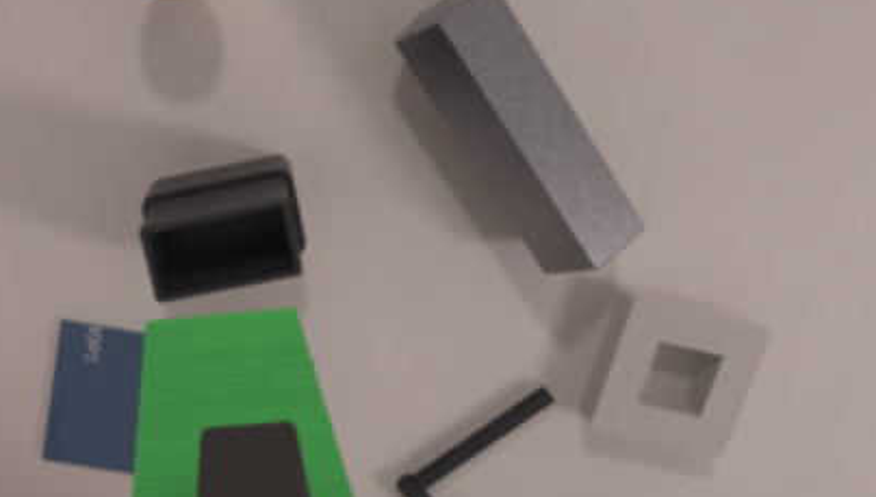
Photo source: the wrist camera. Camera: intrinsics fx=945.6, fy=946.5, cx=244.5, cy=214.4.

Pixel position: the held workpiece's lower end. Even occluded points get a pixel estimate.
[223, 337]

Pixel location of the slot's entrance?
[221, 252]

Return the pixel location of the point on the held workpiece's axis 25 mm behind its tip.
[231, 411]

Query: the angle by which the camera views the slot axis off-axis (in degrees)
16.4°

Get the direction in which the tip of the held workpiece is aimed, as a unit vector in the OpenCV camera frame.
[-0.07, -0.29, 0.95]

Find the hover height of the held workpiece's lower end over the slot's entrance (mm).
47.0 mm

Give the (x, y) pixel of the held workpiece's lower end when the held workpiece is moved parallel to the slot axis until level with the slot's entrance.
[229, 257]

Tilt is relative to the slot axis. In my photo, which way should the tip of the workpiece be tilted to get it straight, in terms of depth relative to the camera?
Away from the camera

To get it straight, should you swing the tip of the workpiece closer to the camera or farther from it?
farther

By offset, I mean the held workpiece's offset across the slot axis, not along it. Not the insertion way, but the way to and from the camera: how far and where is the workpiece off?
1.1 mm too far from the camera

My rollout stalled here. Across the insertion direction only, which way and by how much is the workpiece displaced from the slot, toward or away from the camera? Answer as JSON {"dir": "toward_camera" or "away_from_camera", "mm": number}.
{"dir": "away_from_camera", "mm": 1.1}

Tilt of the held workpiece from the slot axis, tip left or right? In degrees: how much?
left, 4.6°

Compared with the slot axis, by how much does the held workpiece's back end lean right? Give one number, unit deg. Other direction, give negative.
4.6

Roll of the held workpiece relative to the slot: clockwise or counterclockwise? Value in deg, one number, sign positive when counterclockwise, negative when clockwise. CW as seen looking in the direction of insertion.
-8.0

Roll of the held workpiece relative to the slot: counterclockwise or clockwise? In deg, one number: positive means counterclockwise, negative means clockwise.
-8.0
